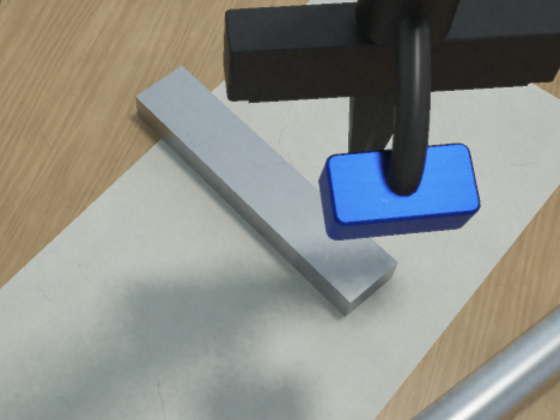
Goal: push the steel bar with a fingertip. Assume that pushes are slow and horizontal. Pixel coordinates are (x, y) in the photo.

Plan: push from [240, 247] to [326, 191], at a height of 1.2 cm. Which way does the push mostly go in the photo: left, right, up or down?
right

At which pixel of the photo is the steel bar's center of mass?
[258, 184]

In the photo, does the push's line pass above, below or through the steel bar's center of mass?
Below it

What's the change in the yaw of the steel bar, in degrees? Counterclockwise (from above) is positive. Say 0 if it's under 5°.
28
